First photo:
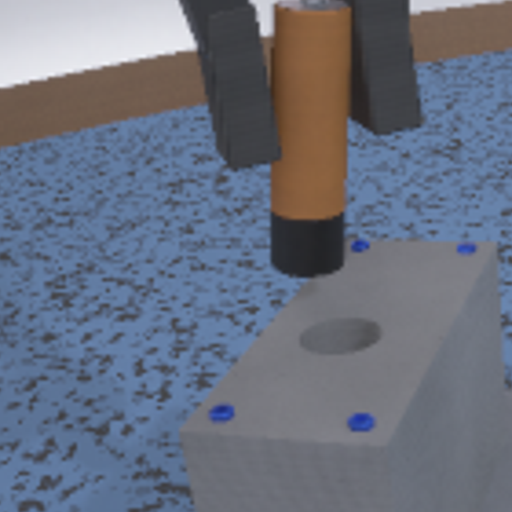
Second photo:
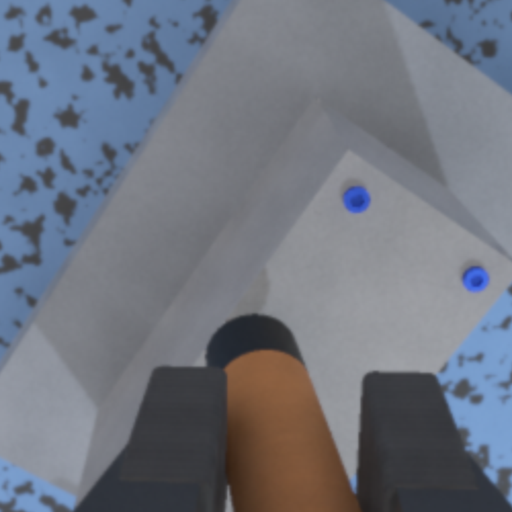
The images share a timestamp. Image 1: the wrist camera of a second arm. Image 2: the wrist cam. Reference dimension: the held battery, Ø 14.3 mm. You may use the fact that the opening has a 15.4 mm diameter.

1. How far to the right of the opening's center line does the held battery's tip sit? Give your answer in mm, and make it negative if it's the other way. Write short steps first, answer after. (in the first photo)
Tip at (307, 263), opening at (340, 335)
Gap along the axis ≈ 7.6 mm
Pushed straight in, it lands at (312, 300)
Its miss has a component of 24.1 px to the left
Scale that way ≈ 5.32 px/mm
Offset = 24.1 / 5.32 = 4.5 mm
Answer: -4.5
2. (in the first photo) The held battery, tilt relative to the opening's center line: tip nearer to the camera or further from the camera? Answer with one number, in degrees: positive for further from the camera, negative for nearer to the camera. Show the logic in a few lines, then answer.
If it were straight, the held battery would be seen about 69° from end-on
It's seen about 67° from end-on
Its back end leans 69 - 67 = 2° nearer to the camera, so its tip points further from the camera
Answer: 2
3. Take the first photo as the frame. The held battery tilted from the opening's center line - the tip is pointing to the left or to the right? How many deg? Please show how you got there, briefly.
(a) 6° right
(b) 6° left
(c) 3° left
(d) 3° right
Tip at (307, 263)
30 mm back along its center line: (309, 111)
If it were straight, that would be at (291, 110)
The difference has a component of 18.1 px to the right
At about 5.47 px/mm, that's 18.1 / 5.47 = 3.3 mm
Its back end leans asin(3.3 / 30) = 6° that way, so its tip points to the left
Answer: b
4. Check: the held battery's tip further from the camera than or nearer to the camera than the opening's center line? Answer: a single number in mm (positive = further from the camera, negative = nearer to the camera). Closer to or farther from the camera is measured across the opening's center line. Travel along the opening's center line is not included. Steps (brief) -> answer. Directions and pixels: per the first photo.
The first photo: tip at (307, 263), opening at (340, 335)
The second photo: tip at (251, 354), opening at (253, 434)
Let g be the gap along the axis, d the offset away from the first photo's camera, and s the offset to the right in the first photo
s ≈ -4.5 mm
In the first photo it looks 14.4 mm out along the axis: 0.91 g + 0.42 d + 0.01 s = 14.4
In the second photo it looks -12.1 mm out along the axis: 0.51 g - 0.83 d + 0.24 s = -12.1
Solving: g = 7.6 mm, d = 17.9 mm
Answer: 17.9
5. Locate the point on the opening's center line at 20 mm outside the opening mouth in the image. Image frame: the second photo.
(259, 504)
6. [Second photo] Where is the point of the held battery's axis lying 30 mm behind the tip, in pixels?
(284, 472)
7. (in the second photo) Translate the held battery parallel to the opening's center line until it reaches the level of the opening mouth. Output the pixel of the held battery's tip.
(249, 333)
